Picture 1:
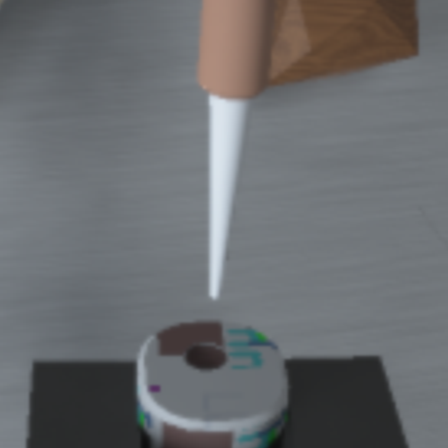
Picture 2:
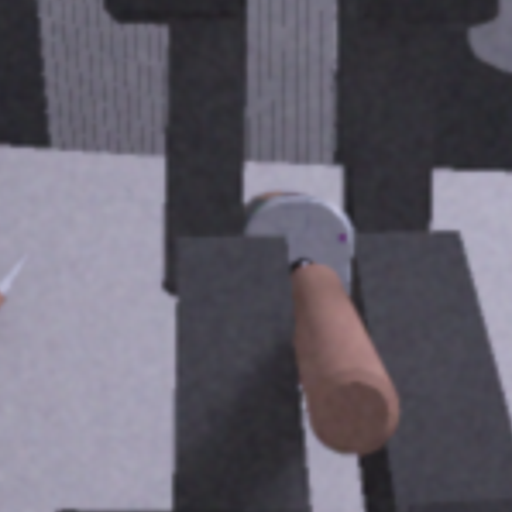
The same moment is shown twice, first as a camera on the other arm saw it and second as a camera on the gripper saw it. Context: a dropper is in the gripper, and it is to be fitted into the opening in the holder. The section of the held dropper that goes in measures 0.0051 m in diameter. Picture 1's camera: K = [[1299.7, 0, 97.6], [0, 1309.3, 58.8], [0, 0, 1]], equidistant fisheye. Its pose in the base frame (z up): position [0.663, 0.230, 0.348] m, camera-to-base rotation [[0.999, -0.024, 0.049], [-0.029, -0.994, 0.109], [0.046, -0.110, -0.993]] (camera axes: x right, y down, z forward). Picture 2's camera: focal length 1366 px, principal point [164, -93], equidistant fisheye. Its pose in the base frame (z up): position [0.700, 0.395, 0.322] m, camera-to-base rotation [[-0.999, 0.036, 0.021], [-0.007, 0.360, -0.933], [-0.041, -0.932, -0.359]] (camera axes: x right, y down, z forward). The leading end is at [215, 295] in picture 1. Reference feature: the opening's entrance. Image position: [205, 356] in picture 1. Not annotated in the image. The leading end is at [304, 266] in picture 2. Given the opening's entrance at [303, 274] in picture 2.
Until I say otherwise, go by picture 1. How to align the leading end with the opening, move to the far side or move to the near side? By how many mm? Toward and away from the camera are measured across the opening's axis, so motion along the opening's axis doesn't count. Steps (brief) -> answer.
Leading end at [215, 295], opening at [205, 356]
Gap along the axis ≈ 11.1 mm
Pushed straight in, it lands at [211, 367]
Its miss has a component of 10.8 px to the near side
Scale that way ≈ 4.96 px/mm
Offset = 10.8 / 4.96 = 2.2 mm
Answer: far side, 2.2 mm
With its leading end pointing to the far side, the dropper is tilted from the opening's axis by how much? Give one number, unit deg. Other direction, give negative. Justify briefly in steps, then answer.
If it were straight, the dropper would be seen about 54° from end-on
It's seen about 58° from end-on
Its back end leans 58 - 54 = 4° to the far side, so its leading end points to the near side
Answer: -4
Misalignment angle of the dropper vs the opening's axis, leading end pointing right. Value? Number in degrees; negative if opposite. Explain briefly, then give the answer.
Leading end at [215, 295]
30 mm back along its center line: [234, 65]
If it were straight, that would be at [227, 71]
The difference has a component of 6.4 px right
At about 9.07 px/mm, that's 6.4 / 9.07 = 0.7 mm
Its back end leans asin(0.7 / 30) = 1° that way, so its leading end points left
Answer: -1
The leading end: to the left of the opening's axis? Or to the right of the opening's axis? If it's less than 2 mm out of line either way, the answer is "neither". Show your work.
Leading end at [215, 295], opening at [205, 356]
Gap along the axis ≈ 11.1 mm
Pushed straight in, it lands at [211, 367]
Its miss has a component of 6.4 px right
Scale that way ≈ 7.91 px/mm
Offset = 6.4 / 7.91 = 0.8 mm
Answer: neither
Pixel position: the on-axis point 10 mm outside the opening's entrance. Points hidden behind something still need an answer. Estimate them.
[209, 292]
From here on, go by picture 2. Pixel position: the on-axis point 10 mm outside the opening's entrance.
[307, 279]
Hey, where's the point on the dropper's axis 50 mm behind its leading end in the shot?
[322, 317]
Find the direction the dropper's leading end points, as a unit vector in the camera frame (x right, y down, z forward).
[0.06, 0.13, 0.99]
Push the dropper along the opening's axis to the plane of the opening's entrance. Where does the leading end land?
[300, 261]
